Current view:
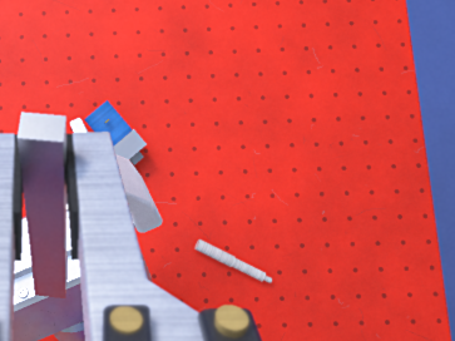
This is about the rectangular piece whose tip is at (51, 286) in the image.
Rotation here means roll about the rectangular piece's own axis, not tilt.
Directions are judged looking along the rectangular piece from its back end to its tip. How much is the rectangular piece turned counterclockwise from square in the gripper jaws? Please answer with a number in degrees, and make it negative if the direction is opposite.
-7.8
